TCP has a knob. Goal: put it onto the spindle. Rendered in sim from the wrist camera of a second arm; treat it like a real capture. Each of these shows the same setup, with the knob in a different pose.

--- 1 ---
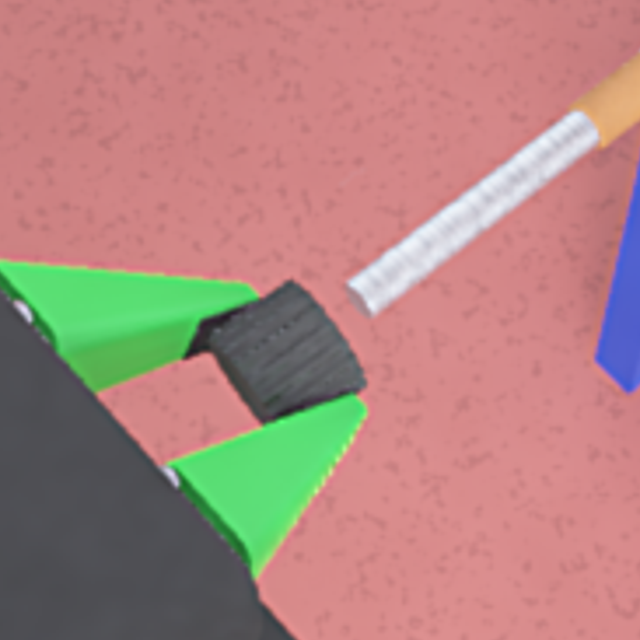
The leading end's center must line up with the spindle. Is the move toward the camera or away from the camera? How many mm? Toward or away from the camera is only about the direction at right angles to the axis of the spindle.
2.3 mm toward
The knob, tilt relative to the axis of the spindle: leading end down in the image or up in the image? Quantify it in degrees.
1.9 degrees down
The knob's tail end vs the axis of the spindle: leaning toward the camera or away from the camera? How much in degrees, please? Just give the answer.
5.3 degrees away
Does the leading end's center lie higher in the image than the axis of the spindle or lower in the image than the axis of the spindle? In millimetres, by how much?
1.1 mm lower
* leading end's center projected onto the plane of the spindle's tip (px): (359, 309)
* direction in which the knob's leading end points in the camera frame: [0.79, -0.58, 0.20]
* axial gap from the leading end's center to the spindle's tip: 6.8 mm

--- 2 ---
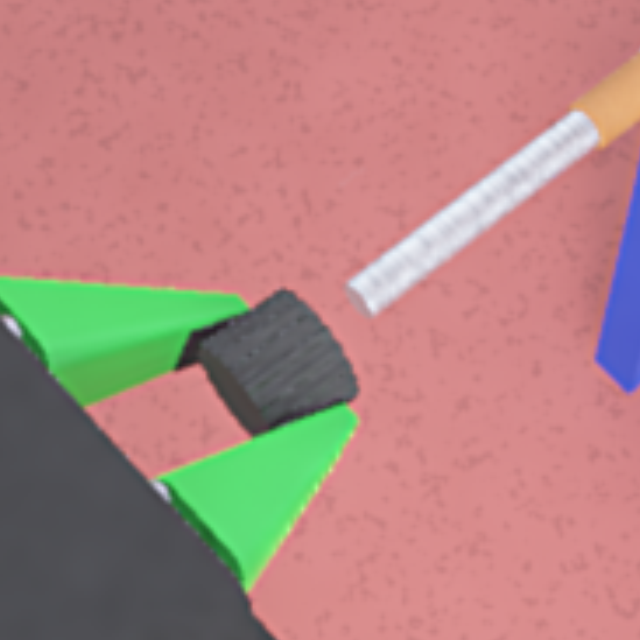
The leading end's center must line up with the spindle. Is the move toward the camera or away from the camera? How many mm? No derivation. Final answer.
2.9 mm toward
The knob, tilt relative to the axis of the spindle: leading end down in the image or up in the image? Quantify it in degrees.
1.9 degrees down
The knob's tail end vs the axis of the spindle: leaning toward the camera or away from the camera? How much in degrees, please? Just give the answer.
0.5 degrees away
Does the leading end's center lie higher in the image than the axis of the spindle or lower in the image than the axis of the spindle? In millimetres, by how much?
1.4 mm lower
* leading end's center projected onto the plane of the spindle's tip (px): (359, 311)
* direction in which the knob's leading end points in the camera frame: [0.77, -0.57, 0.28]
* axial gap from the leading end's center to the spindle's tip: 8.9 mm

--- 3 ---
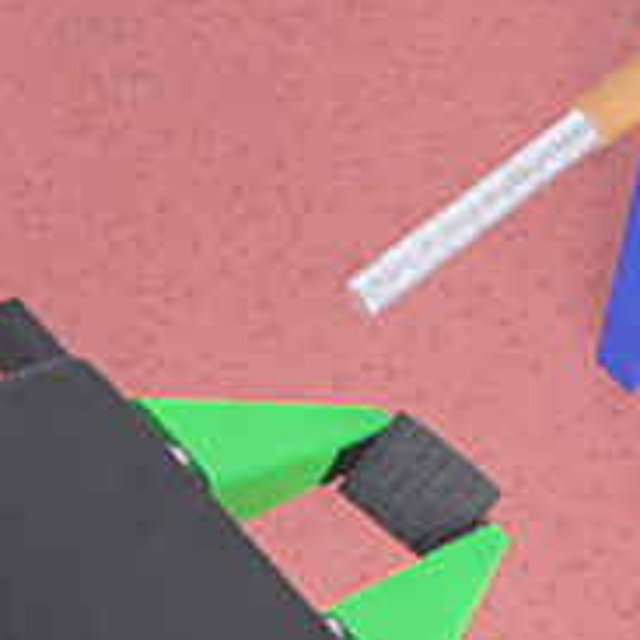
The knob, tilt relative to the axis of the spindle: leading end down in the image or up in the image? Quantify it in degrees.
12.4 degrees up
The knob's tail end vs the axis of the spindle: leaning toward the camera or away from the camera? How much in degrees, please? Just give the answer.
11.6 degrees away
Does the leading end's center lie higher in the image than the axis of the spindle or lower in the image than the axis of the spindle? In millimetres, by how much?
28.9 mm lower
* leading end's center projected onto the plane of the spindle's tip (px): (466, 440)
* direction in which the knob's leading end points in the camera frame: [0.63, -0.77, 0.08]
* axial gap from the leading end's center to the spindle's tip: 3.3 mm

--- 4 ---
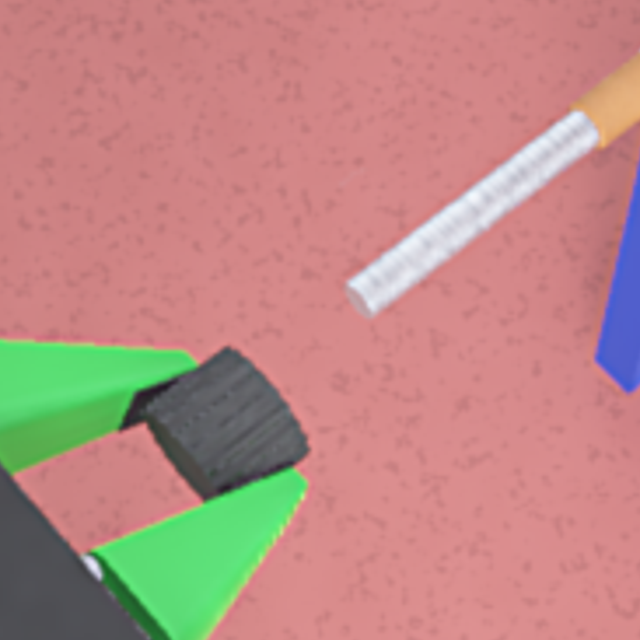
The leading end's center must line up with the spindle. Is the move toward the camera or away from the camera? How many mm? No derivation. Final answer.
0.8 mm away
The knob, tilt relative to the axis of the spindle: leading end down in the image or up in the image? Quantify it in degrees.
0.0 degrees
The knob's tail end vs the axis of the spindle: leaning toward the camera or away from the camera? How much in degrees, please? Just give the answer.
0.0 degrees
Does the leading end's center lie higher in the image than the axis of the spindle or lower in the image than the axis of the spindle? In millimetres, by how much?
3.7 mm lower
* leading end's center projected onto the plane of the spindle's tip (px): (373, 318)
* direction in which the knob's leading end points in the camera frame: [0.75, -0.60, 0.29]
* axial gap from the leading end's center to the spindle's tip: 22.5 mm

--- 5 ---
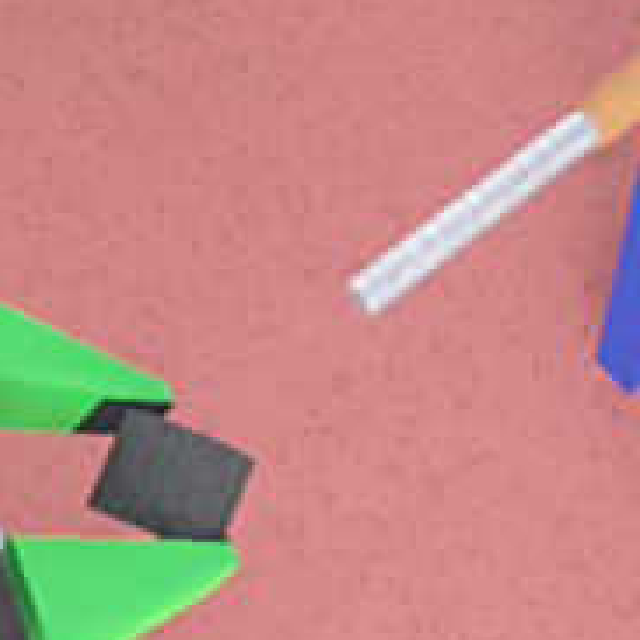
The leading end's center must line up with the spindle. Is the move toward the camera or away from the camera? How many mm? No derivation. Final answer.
1.7 mm toward
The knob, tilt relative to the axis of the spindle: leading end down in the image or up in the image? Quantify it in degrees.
29.7 degrees up
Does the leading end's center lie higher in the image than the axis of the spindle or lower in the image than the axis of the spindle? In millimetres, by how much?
0.7 mm lower
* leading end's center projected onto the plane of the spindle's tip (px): (358, 306)
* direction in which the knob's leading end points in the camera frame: [0.37, -0.92, 0.14]
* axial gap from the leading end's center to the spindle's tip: 35.0 mm

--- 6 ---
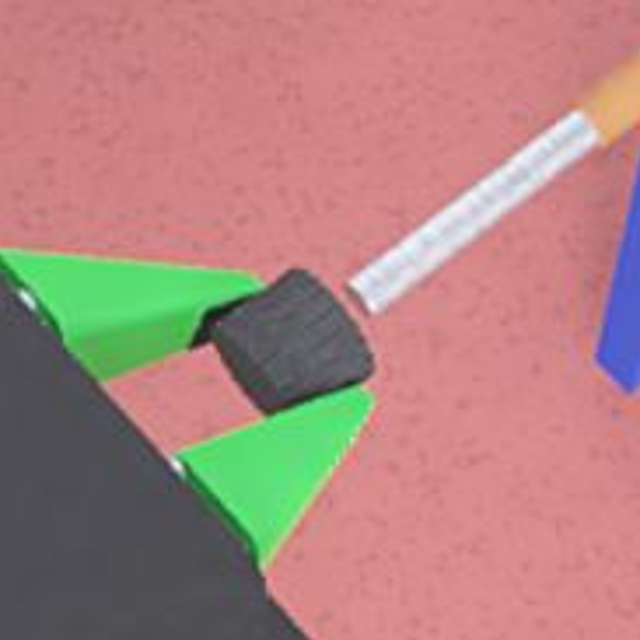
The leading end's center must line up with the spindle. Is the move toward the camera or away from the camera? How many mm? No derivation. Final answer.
0.0 mm
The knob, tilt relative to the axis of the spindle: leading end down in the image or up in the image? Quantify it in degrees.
0.0 degrees
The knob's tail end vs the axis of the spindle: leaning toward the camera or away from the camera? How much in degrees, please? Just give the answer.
0.0 degrees
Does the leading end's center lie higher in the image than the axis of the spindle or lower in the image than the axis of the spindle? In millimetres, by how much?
0.0 mm
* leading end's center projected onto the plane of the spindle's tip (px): (358, 301)
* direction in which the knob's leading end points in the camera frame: [0.75, -0.60, 0.29]
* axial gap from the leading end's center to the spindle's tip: 5.6 mm
